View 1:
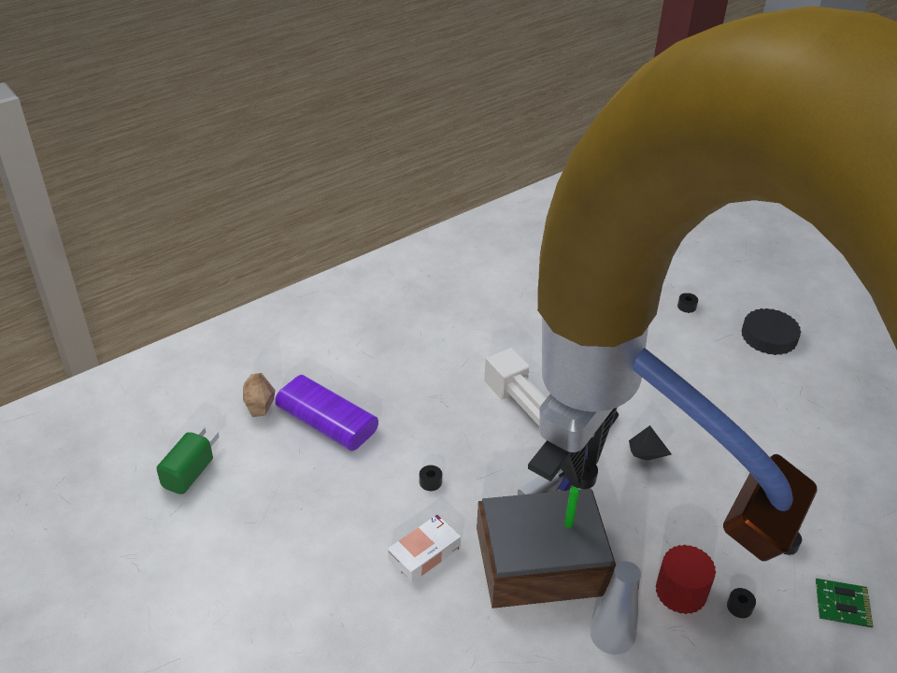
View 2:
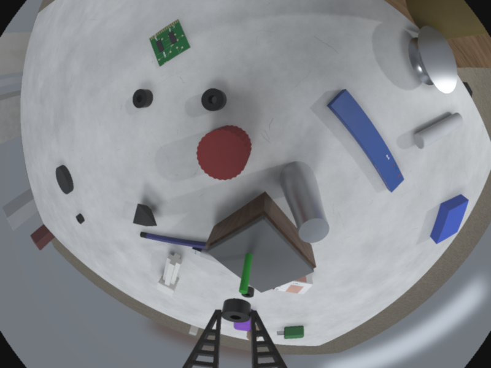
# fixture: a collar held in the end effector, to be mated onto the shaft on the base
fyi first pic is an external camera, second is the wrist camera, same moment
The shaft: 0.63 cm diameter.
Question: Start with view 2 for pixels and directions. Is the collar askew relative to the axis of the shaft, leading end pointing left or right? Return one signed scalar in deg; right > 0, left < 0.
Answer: -2
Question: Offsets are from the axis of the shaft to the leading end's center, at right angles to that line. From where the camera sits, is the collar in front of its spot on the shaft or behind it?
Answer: in front
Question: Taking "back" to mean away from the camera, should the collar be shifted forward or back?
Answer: back
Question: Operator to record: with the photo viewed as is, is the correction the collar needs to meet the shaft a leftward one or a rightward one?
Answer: Rightward
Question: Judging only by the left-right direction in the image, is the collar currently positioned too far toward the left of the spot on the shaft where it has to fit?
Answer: Yes
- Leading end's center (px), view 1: (582, 478)
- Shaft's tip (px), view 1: (574, 490)
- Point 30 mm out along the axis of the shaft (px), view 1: (579, 461)
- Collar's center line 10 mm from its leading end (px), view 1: (584, 469)
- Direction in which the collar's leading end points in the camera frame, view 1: [-0.02, 0.71, 0.70]
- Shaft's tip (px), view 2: (242, 292)
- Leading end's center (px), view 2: (237, 304)
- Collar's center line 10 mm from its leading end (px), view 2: (235, 317)
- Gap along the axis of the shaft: 13.0 mm
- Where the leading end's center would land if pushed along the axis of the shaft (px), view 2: (240, 289)
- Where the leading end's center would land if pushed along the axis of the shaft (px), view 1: (580, 490)
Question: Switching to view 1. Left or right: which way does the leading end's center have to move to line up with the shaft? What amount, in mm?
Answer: Left, 4.2 mm
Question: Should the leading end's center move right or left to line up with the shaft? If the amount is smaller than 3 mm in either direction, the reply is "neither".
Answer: Left
